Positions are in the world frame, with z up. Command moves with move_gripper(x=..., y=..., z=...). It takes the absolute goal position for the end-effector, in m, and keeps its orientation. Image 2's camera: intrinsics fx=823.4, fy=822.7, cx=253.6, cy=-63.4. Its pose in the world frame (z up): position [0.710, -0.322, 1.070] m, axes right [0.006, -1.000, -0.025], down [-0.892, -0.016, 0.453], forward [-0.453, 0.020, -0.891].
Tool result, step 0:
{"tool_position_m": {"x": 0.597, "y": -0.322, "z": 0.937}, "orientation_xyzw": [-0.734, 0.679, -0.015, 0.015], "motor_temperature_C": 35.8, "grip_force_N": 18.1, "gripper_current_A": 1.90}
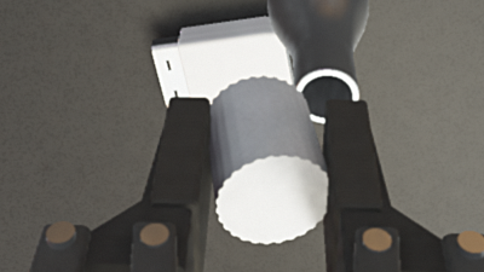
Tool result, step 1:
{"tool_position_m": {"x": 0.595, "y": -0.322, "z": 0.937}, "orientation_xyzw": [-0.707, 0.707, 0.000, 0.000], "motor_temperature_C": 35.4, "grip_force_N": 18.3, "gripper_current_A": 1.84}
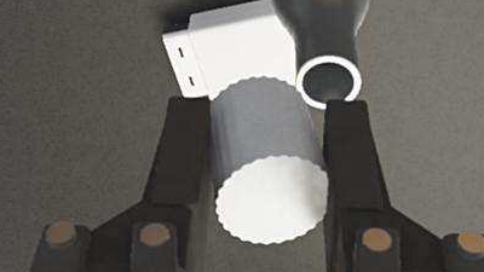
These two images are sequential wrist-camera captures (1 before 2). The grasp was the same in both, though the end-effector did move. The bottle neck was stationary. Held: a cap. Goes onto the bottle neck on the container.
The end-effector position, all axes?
{"x": 0.595, "y": -0.322, "z": 0.937}
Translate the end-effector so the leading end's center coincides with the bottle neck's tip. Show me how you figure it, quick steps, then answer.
Now at {"x": 0.595, "y": -0.322, "z": 0.937}
Move by {"x": 0.000, "y": -0.016, "z": -0.012}
x: 0.595 + 0.000 = 0.595
y: -0.322 - 0.016 = -0.338
z: 0.937 - 0.012 = 0.925
Answer: move_gripper(x=0.595, y=-0.338, z=0.925)
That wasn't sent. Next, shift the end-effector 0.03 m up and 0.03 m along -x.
move_gripper(x=0.565, y=-0.322, z=0.967)
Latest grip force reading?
18.3 N
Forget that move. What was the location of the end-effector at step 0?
{"x": 0.597, "y": -0.322, "z": 0.937}
